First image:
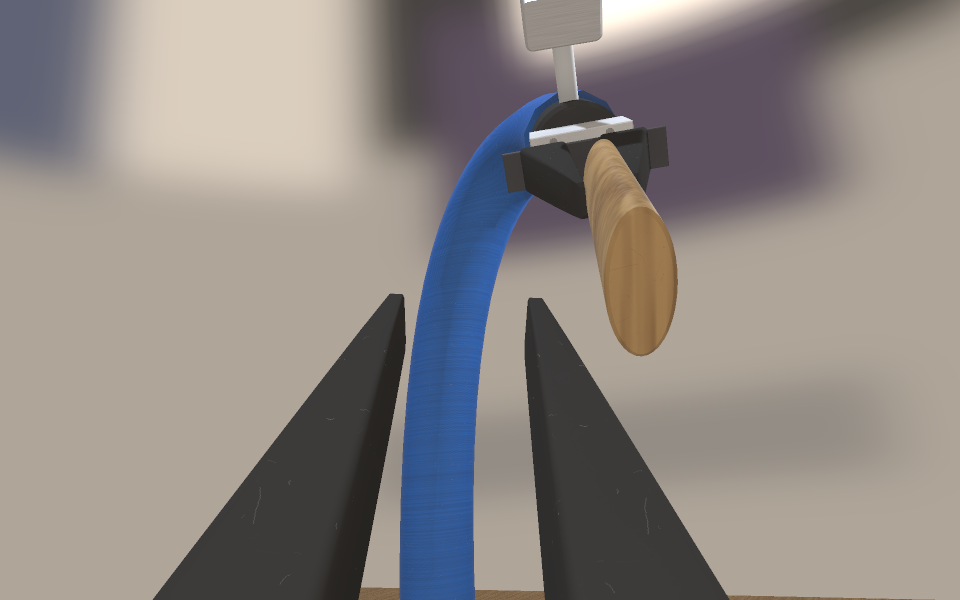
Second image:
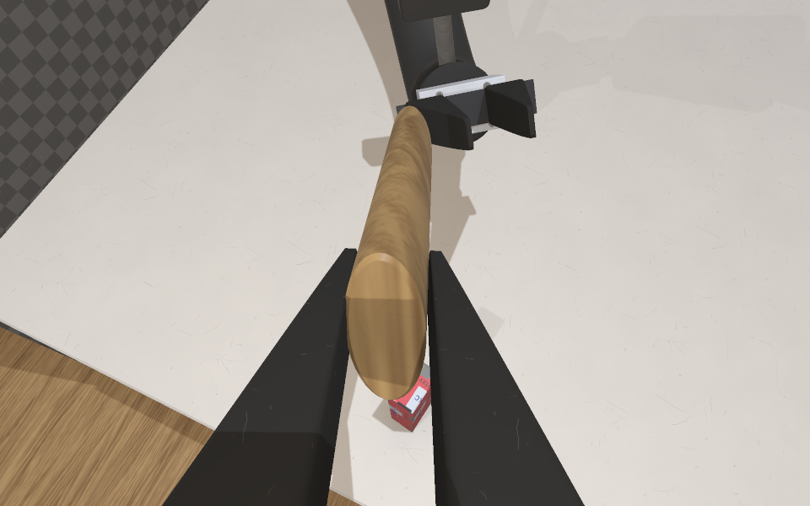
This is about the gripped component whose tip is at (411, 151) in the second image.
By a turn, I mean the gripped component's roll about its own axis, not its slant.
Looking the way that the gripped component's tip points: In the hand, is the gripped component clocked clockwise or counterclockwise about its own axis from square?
counterclockwise

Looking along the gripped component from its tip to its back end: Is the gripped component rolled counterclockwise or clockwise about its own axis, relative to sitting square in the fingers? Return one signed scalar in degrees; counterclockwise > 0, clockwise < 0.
-5

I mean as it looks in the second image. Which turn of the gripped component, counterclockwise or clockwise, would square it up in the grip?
clockwise
